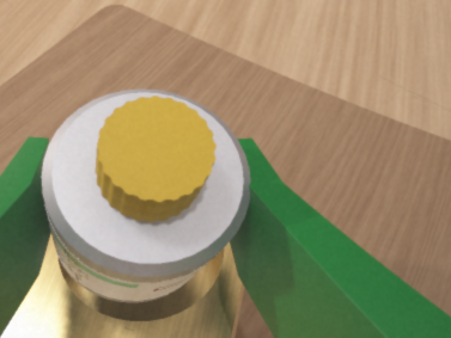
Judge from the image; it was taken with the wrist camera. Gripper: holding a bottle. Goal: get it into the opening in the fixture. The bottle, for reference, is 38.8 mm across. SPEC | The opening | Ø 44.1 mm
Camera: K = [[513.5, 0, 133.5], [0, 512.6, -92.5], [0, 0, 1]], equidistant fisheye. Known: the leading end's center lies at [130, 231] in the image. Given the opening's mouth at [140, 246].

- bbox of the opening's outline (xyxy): [57, 180, 223, 320]
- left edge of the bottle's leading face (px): [61, 233]
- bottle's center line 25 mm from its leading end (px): [139, 202]
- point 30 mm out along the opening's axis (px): [136, 193]
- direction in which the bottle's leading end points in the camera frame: [-0.08, 0.77, 0.63]
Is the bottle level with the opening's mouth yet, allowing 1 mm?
no
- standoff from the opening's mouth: 0.90 cm
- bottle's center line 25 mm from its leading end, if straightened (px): [125, 183]
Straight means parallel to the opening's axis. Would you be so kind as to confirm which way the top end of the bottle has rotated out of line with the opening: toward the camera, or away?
Toward
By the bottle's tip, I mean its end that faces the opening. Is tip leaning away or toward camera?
away
